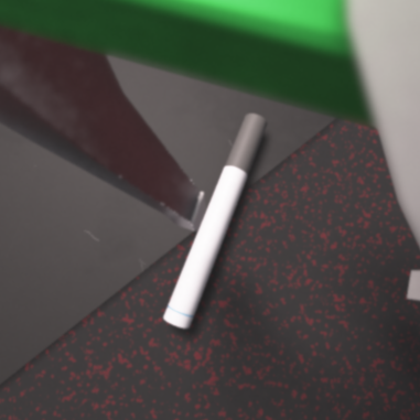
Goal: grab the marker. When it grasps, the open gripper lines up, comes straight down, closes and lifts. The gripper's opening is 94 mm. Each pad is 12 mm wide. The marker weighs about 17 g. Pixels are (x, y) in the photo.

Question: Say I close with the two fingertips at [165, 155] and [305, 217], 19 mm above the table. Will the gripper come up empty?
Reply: Yes
